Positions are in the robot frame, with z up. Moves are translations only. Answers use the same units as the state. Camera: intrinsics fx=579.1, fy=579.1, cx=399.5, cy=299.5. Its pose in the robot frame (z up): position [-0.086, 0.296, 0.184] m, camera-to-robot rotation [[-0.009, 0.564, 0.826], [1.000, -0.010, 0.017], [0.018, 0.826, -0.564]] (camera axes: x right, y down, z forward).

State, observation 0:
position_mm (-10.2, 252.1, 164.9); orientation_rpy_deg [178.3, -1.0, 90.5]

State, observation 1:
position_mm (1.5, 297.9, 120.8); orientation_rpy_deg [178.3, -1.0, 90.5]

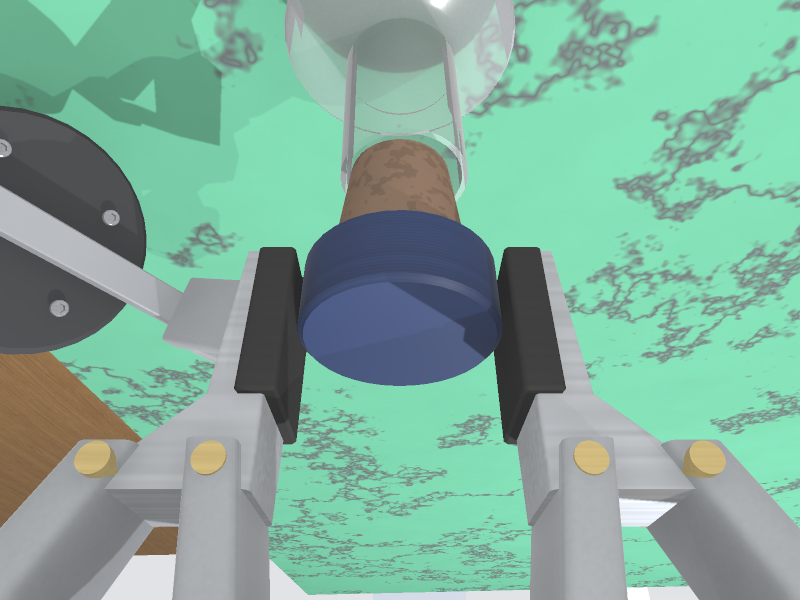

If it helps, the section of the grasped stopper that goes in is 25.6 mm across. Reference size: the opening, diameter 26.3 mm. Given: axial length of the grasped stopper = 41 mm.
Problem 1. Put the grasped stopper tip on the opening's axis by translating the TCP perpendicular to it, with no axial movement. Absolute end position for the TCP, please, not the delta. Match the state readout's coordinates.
(6.1, 299.0, 120.8)
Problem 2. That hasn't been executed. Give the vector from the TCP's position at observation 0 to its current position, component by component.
(11.7, 45.8, -44.1)
